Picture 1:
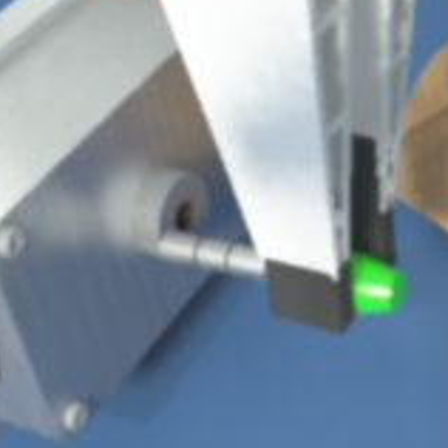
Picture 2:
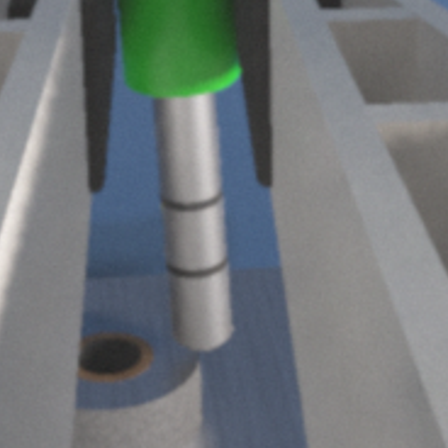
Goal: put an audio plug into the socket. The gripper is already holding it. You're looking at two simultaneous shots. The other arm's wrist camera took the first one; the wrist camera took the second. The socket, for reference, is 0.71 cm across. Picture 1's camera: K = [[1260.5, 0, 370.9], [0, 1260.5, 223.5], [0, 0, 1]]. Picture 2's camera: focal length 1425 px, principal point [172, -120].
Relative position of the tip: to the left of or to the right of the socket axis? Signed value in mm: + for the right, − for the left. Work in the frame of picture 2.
10
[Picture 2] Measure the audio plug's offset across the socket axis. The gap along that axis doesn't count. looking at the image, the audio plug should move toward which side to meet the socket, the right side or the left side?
the left side
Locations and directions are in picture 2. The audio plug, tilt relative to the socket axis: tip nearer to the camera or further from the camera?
further
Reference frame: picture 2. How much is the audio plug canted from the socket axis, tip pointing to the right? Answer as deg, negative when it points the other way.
3
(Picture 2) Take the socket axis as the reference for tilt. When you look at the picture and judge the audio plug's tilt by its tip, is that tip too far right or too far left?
The tip is too far right.
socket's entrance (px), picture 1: [183, 216]
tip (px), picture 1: [164, 244]
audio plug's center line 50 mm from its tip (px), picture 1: [378, 287]
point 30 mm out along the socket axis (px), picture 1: [303, 247]
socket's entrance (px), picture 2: [108, 356]
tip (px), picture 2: [202, 339]
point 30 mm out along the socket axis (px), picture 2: [96, 89]
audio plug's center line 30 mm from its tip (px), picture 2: [181, 74]
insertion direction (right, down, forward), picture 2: [0.03, 0.97, 0.23]
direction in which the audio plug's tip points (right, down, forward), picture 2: [0.08, 0.96, 0.26]
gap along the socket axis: 2 mm
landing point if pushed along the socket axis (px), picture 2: [202, 352]
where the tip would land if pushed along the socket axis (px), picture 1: [158, 242]
